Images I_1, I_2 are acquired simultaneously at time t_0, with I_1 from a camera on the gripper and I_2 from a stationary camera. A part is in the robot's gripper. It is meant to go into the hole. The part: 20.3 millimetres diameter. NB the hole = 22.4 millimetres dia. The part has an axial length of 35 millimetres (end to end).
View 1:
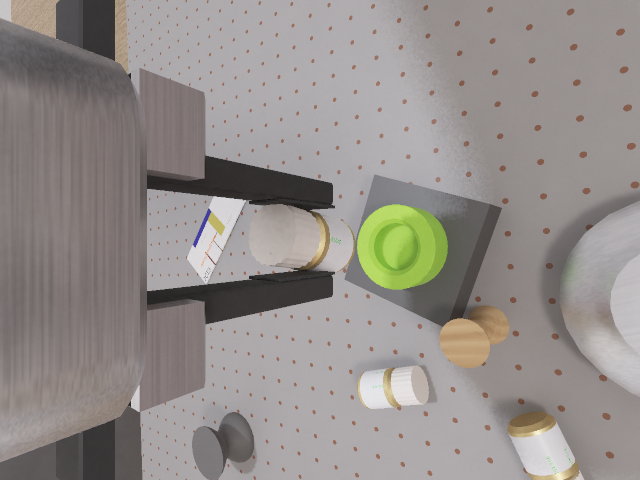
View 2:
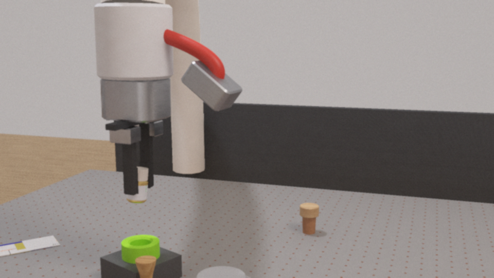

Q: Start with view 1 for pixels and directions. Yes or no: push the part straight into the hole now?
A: No. Tilt the part's rear end 7° down in the image and 3° farther from the camera, pivoting on its leading end. Move the part 0.9 mm down in the image and 3.4 mm closer to the camera. Then guide it straight in.
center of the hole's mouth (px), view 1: (393, 247)
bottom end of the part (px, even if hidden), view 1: (334, 246)
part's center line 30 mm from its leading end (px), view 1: (282, 235)
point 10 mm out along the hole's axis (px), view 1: (383, 247)
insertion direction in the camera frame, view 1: [0.61, 0.00, 0.79]
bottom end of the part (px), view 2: (136, 201)
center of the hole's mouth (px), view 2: (140, 241)
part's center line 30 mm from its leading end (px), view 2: (138, 173)
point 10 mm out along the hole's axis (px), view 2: (140, 232)
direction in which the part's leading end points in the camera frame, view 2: [-0.09, 0.99, 0.09]
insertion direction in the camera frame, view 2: [0.00, 0.98, 0.19]
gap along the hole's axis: 42.5 mm
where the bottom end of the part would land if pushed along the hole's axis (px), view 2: (138, 240)
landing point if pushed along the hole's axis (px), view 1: (386, 245)
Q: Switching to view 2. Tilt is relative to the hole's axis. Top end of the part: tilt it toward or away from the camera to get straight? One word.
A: toward
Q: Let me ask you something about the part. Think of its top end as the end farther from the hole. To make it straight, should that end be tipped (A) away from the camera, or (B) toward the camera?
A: B
